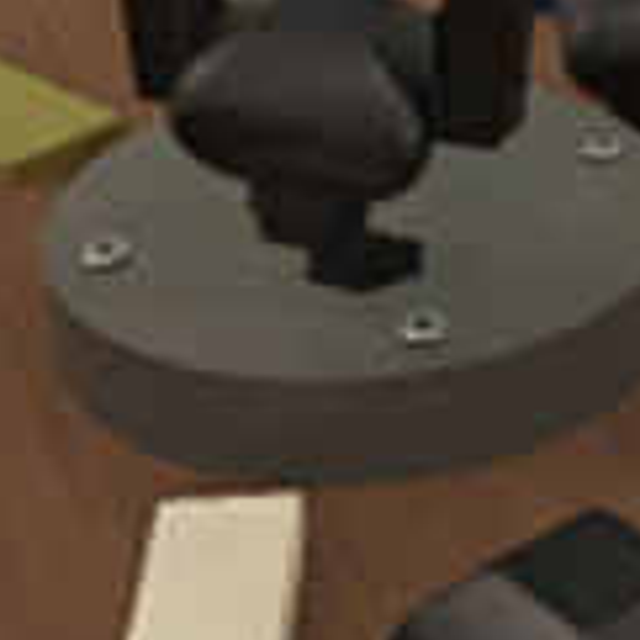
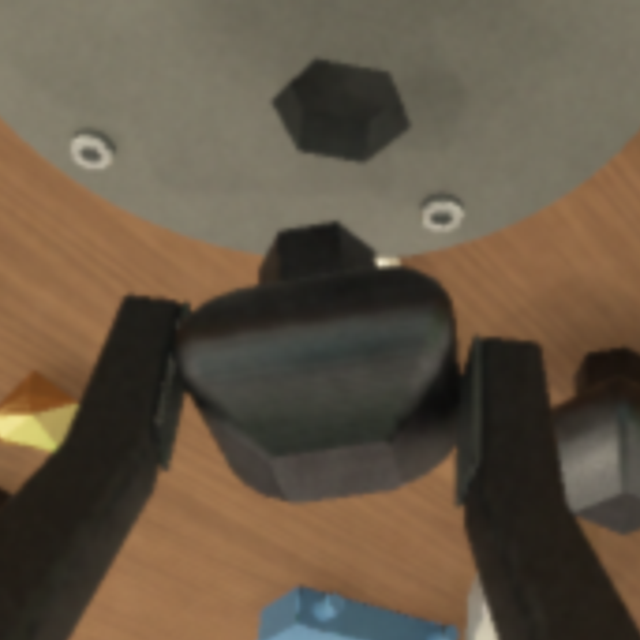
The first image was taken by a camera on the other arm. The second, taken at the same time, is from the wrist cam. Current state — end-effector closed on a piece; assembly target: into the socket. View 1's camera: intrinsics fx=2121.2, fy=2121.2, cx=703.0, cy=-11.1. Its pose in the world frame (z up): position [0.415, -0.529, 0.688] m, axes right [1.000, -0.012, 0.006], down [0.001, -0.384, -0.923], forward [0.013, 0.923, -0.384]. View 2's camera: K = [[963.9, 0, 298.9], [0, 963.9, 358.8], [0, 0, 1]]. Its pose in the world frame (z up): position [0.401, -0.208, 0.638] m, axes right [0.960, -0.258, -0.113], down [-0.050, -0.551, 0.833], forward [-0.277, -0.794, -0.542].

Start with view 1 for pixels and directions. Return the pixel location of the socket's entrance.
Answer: x=364, y=260
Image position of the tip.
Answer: x=306, y=221
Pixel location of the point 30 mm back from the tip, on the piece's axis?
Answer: x=331, y=6
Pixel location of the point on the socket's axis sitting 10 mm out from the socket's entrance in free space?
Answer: x=360, y=193
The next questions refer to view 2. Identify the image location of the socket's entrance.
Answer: x=341, y=113
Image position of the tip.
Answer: x=315, y=256
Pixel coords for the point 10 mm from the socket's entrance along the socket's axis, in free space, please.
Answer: x=333, y=173
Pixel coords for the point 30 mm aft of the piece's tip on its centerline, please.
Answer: x=336, y=471
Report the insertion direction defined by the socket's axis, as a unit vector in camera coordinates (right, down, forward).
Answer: [0.11, -0.83, 0.54]
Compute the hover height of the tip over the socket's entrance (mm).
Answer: 12.3 mm
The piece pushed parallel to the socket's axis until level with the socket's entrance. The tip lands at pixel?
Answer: x=325, y=185
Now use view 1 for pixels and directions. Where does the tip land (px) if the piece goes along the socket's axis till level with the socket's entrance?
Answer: x=312, y=308
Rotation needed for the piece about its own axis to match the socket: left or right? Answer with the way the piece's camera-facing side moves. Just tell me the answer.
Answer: Left
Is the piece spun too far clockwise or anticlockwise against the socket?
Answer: anticlockwise
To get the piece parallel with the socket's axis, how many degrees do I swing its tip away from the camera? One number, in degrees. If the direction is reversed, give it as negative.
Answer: -5.0
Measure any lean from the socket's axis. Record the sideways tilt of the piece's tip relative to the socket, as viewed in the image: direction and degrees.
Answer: Left, 9.1°
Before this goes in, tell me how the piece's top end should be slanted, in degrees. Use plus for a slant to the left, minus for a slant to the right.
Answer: +9.1°
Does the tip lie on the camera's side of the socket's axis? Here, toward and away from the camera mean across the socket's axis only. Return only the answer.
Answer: Yes
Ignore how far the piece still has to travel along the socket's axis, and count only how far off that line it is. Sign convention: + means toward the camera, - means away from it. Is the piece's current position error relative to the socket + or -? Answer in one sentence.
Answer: The error is +.
